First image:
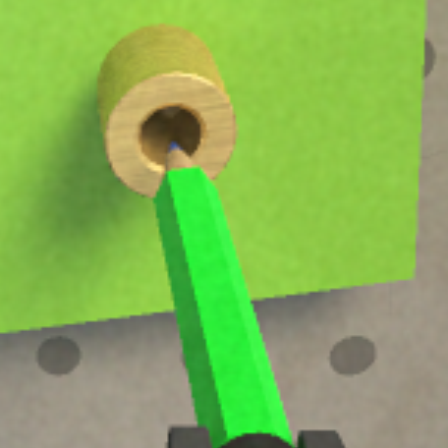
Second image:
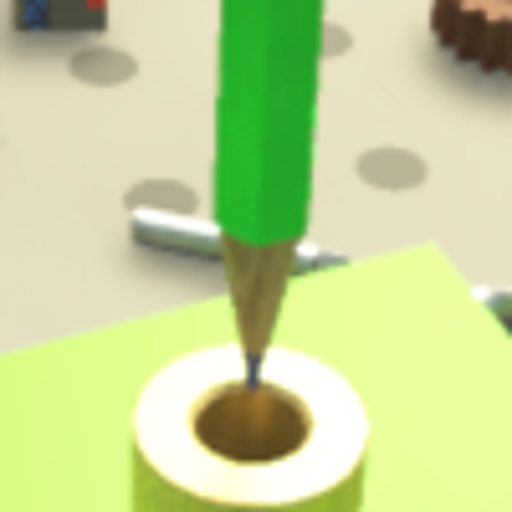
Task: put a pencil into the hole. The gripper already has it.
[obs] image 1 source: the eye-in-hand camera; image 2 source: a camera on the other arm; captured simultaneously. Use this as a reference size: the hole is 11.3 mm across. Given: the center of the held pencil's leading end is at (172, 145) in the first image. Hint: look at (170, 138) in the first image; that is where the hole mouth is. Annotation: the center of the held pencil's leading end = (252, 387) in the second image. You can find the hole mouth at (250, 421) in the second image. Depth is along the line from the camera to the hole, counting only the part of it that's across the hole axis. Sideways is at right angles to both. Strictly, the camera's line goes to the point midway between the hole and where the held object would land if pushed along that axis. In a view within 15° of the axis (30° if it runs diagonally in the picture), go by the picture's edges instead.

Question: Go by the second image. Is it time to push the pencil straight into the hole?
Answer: Yes. It's lined up and straight, so slide it straight in.
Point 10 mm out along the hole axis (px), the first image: (176, 159)
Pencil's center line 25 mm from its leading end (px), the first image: (186, 202)
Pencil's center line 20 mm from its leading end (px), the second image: (260, 227)
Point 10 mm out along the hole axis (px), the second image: (255, 344)
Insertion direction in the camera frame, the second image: [-0.05, 0.83, 0.56]
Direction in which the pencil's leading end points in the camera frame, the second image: [-0.04, 0.83, 0.56]
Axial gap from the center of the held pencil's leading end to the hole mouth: 4.3 mm
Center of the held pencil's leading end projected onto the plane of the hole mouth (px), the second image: (250, 419)
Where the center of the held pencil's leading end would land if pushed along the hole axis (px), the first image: (170, 137)

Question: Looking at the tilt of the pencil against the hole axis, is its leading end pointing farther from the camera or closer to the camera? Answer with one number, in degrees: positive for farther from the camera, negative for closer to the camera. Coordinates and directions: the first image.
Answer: 0
